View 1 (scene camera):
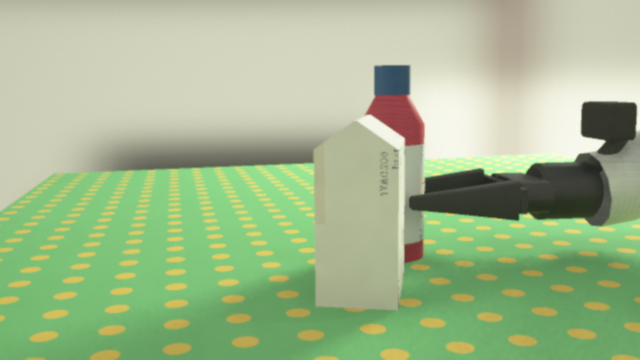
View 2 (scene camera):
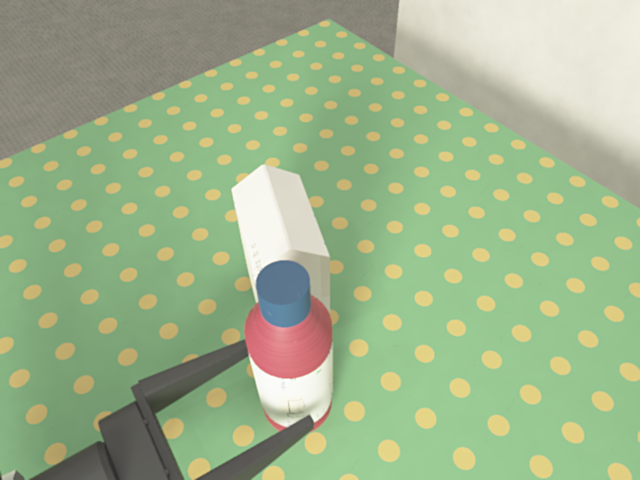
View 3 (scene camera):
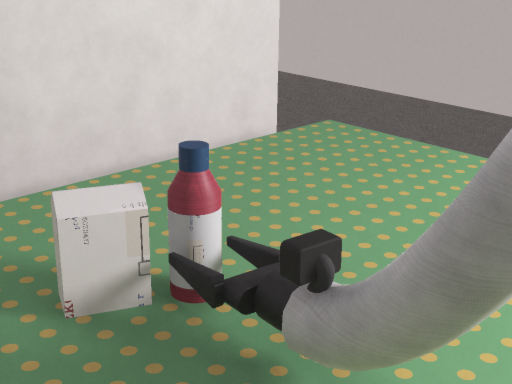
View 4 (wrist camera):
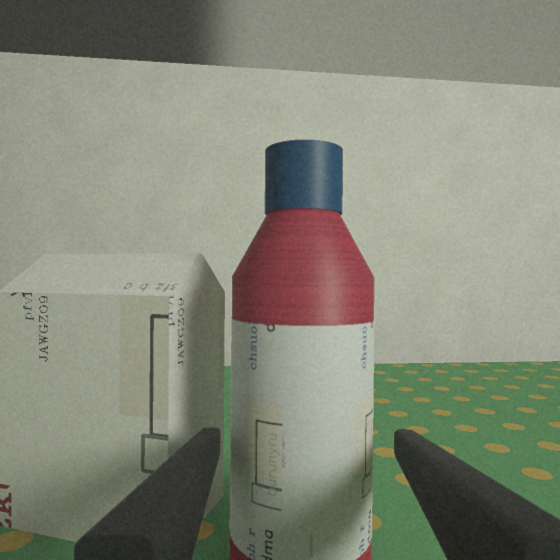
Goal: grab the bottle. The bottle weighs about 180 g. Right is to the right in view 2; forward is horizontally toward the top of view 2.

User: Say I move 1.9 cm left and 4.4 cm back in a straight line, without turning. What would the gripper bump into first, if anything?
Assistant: Nothing
